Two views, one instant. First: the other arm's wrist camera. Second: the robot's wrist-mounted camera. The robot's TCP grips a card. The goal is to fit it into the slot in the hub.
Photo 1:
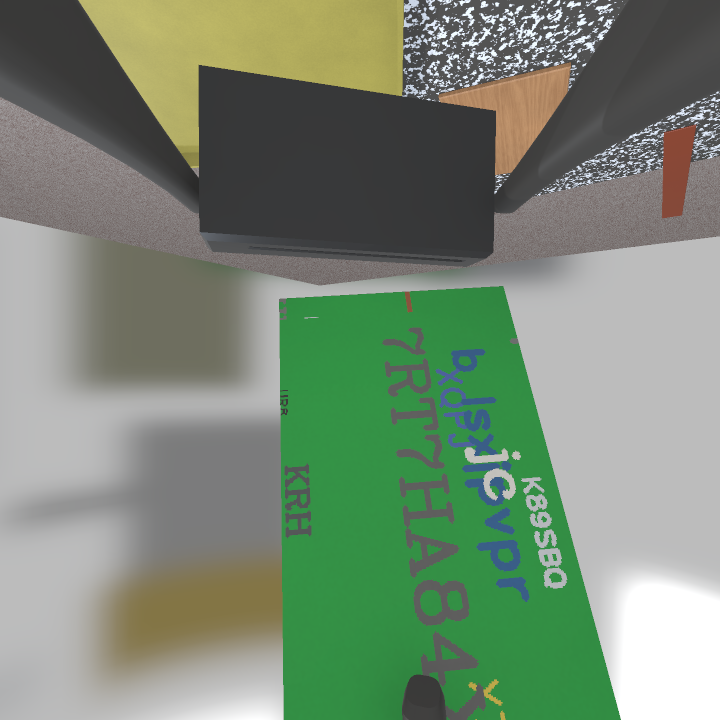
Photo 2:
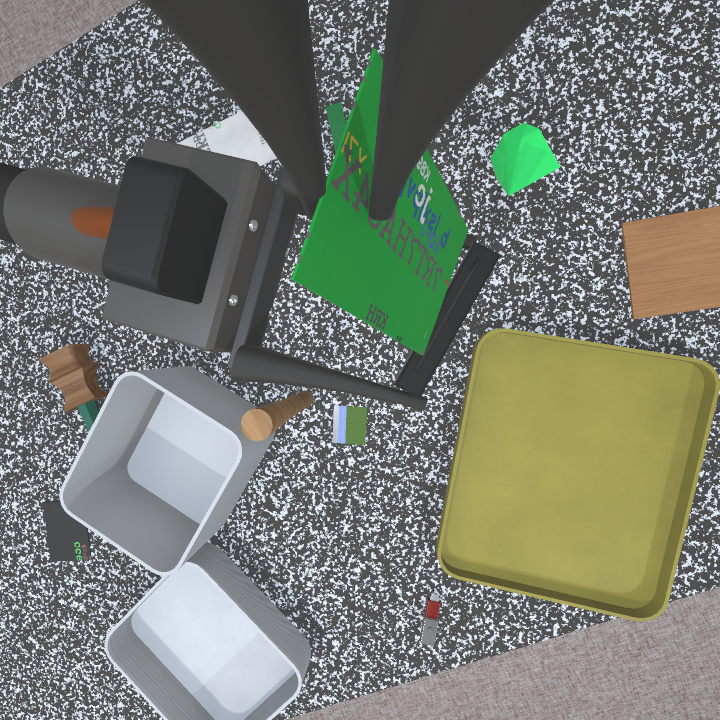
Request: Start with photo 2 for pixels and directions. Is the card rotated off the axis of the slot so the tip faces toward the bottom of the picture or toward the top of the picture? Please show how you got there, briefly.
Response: Tip at (445, 292)
50 mm back along its center line: (396, 237)
If it were straight, that would be at (463, 266)
The difference has a component of 35.1 px toward the top of the picture
At about 3.49 px/mm, that's 35.1 / 3.49 = 10.1 mm
Its tail end leans asin(10.1 / 50) = 12° that way, so its tip points toward the bottom of the picture
Final answer: down

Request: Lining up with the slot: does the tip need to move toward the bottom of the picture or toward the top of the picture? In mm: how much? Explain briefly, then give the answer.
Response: Tip at (445, 292), slot at (447, 315)
Gap along the axis ≈ 10.0 mm
Pushed straight in, it lands at (442, 296)
Its miss has a component of 18.8 px toward the top of the picture
Scale that way ≈ 2.33 px/mm
Offset = 18.8 / 2.33 = 8.1 mm
Final answer: down, 8.1 mm

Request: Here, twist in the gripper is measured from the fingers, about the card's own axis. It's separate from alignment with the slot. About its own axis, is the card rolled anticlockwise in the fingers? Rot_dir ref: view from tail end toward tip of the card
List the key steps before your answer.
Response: Across its tip, its midline runs from (423, 352) to (466, 233)
Square in the fingers, that would run from (448, 354) to (441, 235)
So it's rolled about 23° clockwise
Final answer: no

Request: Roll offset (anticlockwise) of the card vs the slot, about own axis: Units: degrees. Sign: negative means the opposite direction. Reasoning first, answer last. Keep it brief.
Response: Across its tip, its midline runs from (423, 352) to (466, 233)
Matched to the slot, that would run from (414, 348) to (476, 235)
So it's rolled about 10° anticlockwise
Final answer: 10
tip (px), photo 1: (392, 292)
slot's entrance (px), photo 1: (362, 254)
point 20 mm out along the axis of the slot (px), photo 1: (361, 335)
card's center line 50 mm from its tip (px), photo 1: (423, 514)
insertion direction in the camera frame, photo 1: [0.01, -1.00, -0.03]
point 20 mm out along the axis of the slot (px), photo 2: (453, 310)
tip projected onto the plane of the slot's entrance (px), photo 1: (393, 250)

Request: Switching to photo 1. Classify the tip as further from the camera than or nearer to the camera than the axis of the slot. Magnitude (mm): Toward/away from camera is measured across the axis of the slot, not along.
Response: nearer, 3.7 mm

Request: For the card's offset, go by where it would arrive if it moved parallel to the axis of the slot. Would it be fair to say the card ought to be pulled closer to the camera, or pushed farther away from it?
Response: pushed

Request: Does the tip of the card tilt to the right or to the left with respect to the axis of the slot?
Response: left

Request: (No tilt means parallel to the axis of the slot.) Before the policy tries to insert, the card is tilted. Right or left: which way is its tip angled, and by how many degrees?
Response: Left, 6 degrees
